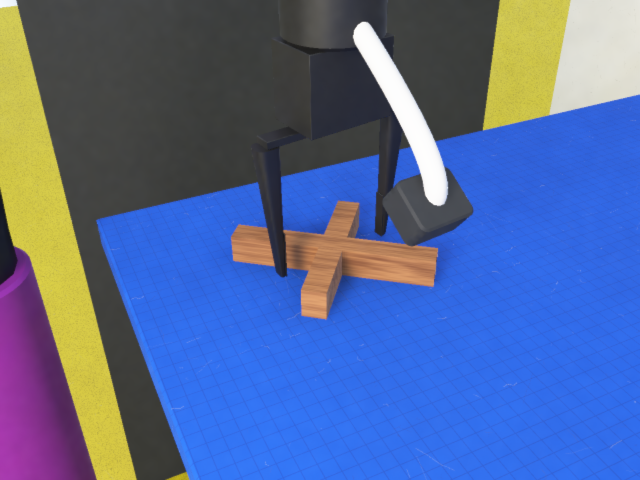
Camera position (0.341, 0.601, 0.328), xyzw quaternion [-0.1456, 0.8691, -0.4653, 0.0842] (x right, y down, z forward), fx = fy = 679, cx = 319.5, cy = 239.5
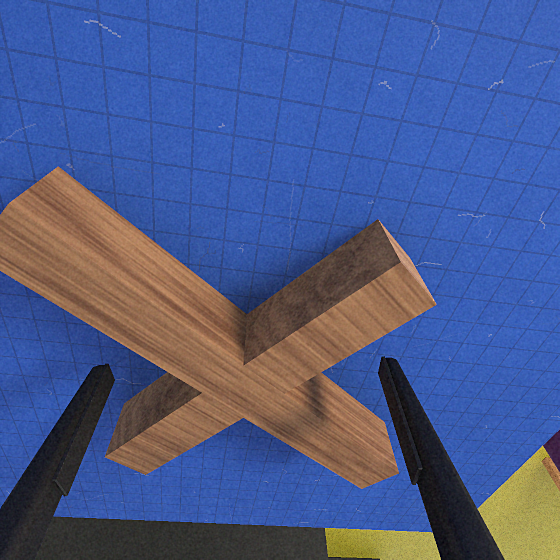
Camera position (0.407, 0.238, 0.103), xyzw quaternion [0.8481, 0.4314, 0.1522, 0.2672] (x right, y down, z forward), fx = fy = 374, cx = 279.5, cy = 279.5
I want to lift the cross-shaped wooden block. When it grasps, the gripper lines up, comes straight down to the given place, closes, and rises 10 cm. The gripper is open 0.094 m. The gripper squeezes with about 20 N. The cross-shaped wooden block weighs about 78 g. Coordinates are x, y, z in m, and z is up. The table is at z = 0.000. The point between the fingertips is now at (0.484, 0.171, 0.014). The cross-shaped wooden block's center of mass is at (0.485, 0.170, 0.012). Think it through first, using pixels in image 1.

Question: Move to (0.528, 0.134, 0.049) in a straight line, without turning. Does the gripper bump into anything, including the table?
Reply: Path of the gripper's tip: (333, 253) to (297, 186)
Height above the table: 0.014 m to 0.049 m
Nothing is in the way.
Answer: No
